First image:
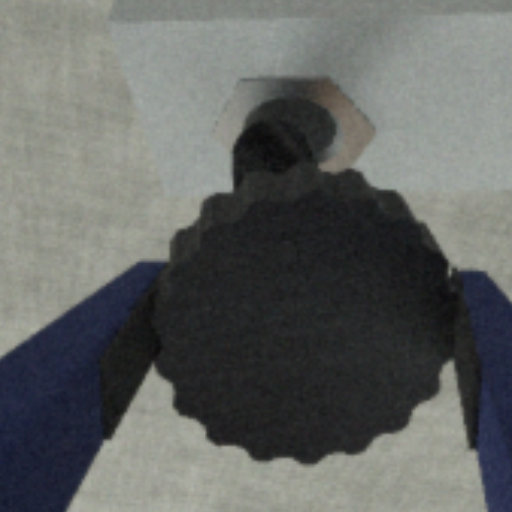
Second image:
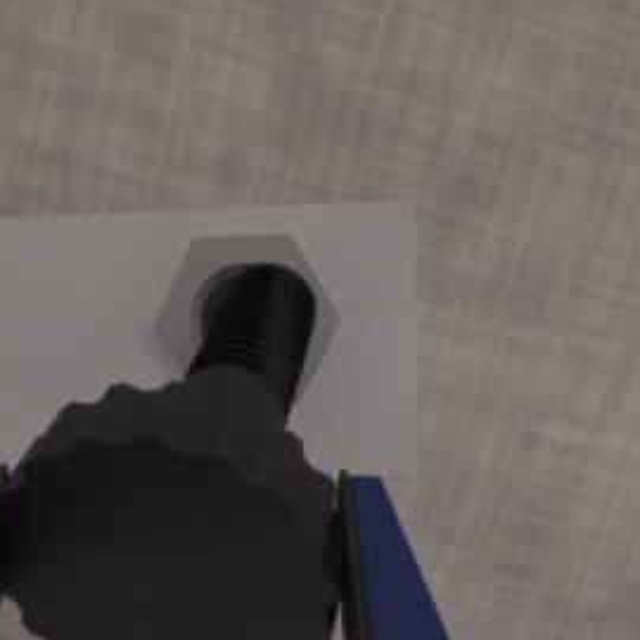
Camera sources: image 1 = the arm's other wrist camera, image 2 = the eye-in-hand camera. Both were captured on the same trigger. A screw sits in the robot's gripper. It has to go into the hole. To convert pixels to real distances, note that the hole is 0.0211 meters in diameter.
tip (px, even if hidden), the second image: (272, 307)
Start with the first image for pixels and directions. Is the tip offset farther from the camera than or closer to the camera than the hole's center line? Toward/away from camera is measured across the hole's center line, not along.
farther
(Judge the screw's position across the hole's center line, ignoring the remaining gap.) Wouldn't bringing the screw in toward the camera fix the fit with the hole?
Yes
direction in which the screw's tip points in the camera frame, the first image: [-0.19, -0.33, 0.92]
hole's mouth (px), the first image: (293, 134)
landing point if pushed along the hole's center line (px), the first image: (272, 142)
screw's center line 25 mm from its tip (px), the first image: (278, 190)
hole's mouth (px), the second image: (247, 323)
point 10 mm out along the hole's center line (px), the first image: (290, 163)
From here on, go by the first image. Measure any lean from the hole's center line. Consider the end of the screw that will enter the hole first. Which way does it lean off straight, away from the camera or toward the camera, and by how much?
Away from the camera, 29.9°
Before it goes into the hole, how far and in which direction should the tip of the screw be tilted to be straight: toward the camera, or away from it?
29.9° toward the camera
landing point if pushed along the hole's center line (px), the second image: (272, 309)
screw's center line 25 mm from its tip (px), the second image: (251, 362)
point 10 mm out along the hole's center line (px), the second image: (247, 320)
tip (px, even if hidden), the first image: (270, 156)
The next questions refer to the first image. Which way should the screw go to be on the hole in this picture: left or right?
right
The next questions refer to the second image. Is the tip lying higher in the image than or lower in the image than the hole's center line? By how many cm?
0.31 cm higher
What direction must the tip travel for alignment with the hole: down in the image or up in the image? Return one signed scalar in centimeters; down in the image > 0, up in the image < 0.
0.31
